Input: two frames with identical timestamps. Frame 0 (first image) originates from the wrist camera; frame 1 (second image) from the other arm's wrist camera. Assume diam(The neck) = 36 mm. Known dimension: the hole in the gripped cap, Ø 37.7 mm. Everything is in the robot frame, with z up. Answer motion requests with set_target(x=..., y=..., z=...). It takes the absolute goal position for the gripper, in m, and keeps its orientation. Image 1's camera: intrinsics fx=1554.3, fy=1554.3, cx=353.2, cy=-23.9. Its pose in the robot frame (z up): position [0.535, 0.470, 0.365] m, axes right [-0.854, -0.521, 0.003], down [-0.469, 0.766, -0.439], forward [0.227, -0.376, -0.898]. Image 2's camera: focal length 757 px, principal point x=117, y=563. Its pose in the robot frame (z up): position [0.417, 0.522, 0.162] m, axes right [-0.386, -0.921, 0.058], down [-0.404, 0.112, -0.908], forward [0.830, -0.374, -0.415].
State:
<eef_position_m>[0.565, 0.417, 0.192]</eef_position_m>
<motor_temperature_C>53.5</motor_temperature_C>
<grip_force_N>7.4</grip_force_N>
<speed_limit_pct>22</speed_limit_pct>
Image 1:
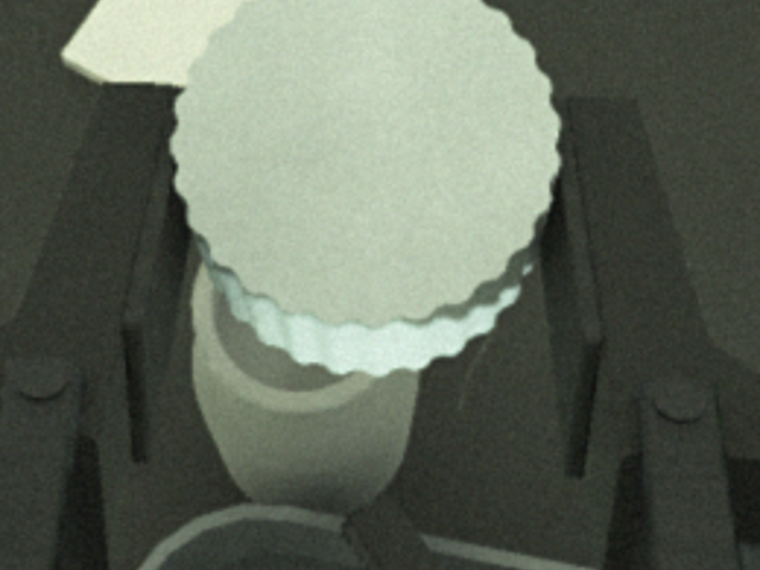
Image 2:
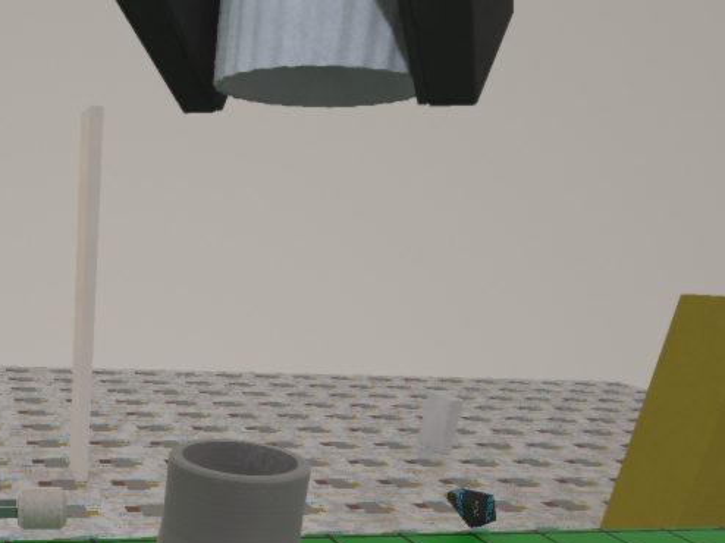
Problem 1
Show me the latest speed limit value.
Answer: 22%

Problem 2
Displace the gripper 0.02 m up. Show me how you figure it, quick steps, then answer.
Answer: Now at [0.565, 0.417, 0.192]
Move by [0.000, 0.000, 0.020]
x: 0.565 + 0.000 = 0.565
y: 0.417 + 0.000 = 0.417
z: 0.192 + 0.020 = 0.212
So: set_target(x=0.565, y=0.417, z=0.212)
